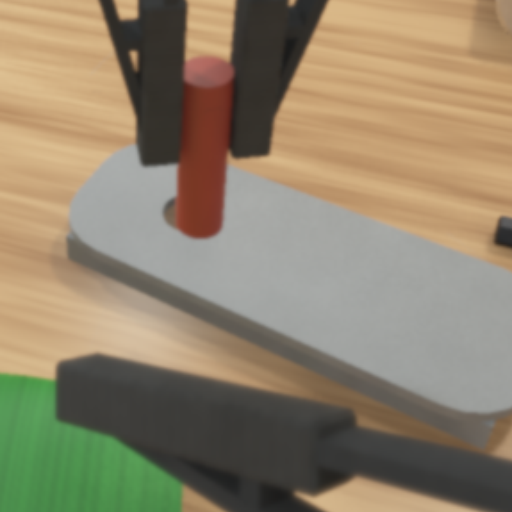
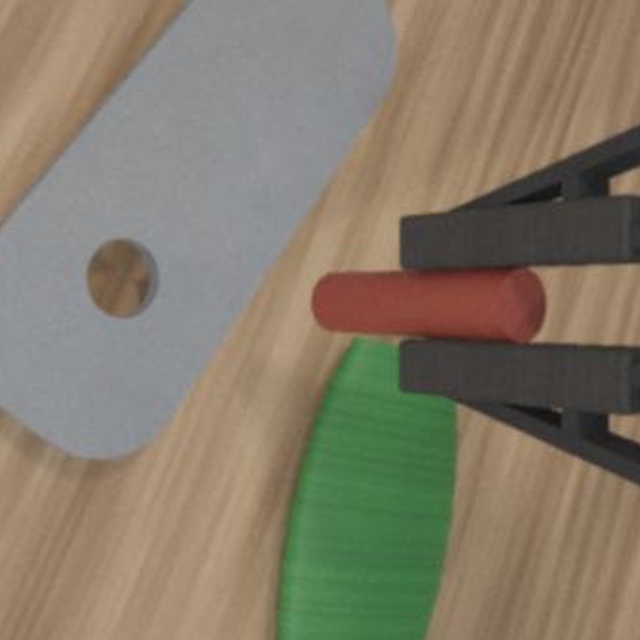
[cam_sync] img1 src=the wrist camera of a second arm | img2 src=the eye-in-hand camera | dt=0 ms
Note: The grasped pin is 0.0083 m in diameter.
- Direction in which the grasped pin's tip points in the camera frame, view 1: [0.07, 0.77, 0.63]
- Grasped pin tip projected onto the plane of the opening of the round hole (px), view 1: [195, 294]
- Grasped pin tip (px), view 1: [199, 222]
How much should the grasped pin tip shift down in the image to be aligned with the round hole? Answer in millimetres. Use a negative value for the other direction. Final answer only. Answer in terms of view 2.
-3
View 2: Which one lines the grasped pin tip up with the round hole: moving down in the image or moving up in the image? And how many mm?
Up, 3 mm
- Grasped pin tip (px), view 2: [334, 302]
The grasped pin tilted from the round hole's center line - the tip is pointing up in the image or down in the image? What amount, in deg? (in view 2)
Down, 0.5°
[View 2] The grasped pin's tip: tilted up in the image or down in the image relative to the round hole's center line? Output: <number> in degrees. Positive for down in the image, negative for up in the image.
0.5
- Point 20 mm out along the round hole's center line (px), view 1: [192, 139]
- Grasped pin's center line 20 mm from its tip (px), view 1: [203, 134]
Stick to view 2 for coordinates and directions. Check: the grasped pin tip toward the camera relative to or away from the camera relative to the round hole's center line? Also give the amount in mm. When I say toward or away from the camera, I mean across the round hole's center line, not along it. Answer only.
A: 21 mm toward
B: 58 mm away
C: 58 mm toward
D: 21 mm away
D
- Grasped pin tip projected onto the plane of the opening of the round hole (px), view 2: [250, 299]
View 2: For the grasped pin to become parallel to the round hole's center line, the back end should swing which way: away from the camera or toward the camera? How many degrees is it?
Away, 1.9°
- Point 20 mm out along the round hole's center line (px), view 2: [205, 278]
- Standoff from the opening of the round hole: 20 mm
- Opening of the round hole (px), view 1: [189, 212]
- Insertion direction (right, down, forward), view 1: [0.08, 0.75, 0.65]
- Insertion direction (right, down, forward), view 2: [-0.68, -0.02, 0.73]
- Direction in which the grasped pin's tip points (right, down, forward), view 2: [-0.66, -0.01, 0.75]
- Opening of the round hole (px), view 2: [123, 278]
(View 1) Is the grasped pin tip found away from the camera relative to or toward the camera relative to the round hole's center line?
Toward
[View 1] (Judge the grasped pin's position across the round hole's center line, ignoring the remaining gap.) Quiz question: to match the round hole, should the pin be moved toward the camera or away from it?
Away from it
